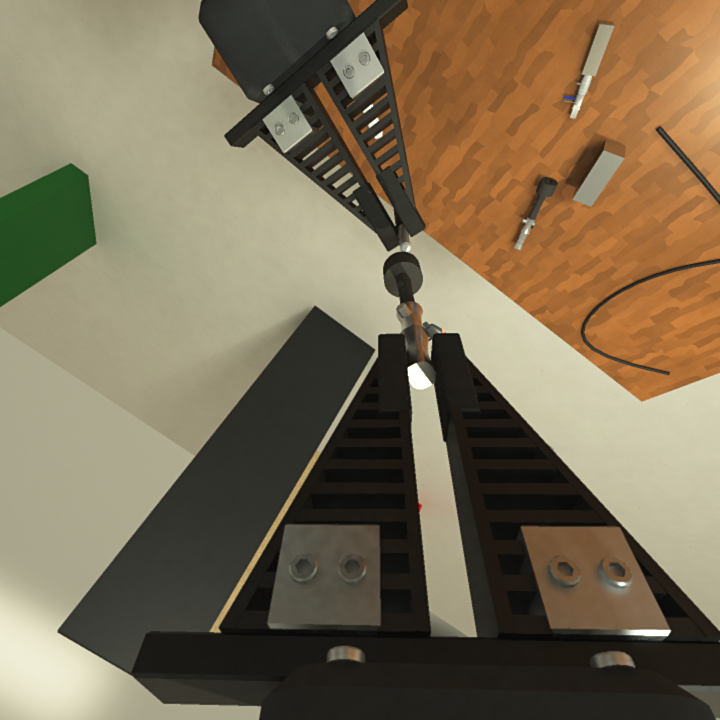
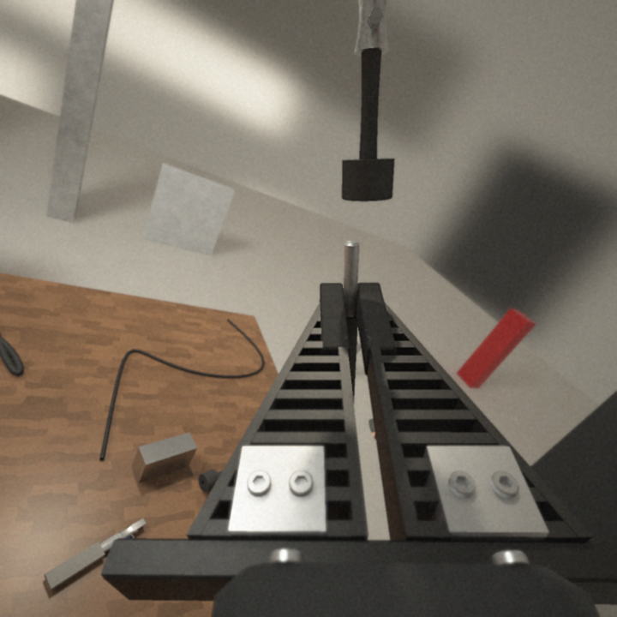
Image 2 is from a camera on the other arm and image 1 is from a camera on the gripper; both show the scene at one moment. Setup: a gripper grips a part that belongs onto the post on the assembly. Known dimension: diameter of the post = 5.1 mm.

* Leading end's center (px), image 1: (401, 268)
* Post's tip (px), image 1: (405, 248)
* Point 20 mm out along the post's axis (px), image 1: (408, 265)
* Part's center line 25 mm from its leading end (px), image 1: (406, 295)
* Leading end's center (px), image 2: (366, 198)
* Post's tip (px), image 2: (352, 241)
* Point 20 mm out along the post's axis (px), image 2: (354, 177)
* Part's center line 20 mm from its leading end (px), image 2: (368, 128)
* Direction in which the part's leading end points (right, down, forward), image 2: [0.03, 0.92, 0.40]
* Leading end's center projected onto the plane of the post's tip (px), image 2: (364, 240)
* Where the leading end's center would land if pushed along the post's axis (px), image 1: (399, 256)

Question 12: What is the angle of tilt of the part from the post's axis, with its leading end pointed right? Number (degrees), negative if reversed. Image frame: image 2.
1

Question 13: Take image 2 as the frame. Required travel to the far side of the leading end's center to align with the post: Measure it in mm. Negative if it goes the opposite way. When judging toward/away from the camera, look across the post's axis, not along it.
-2.6

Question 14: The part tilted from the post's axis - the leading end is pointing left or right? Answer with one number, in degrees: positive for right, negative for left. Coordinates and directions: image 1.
-1
